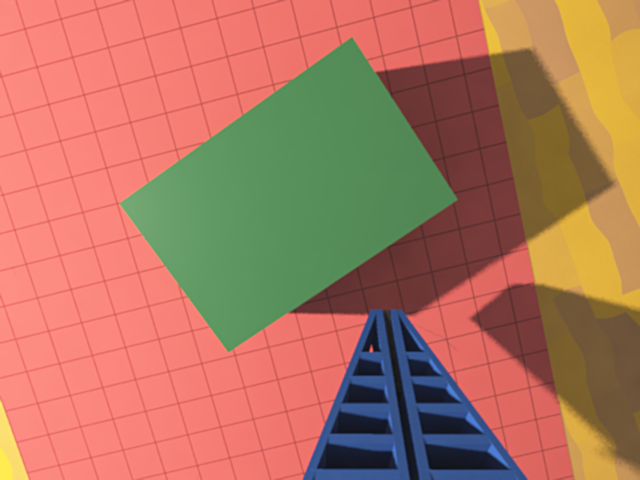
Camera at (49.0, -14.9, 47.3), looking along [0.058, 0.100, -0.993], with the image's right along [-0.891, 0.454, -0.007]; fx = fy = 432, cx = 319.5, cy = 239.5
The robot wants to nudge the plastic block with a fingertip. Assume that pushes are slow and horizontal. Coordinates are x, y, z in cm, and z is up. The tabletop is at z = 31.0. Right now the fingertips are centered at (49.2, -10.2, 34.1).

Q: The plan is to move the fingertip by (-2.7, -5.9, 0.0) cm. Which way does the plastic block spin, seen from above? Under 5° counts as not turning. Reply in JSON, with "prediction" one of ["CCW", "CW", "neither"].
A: {"prediction": "CCW"}

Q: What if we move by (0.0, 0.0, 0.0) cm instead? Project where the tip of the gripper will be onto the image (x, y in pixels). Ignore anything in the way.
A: (383, 325)

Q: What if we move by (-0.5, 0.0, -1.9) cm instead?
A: (388, 302)
